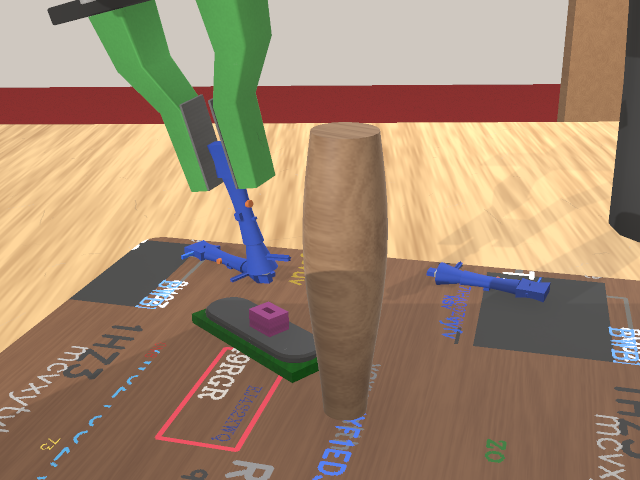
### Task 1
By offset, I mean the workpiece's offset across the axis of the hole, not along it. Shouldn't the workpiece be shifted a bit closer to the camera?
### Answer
No

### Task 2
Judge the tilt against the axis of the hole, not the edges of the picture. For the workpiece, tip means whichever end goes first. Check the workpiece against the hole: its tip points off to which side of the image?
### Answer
Right

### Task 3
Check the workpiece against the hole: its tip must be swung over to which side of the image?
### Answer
Left

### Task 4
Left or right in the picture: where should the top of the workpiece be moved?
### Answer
Right
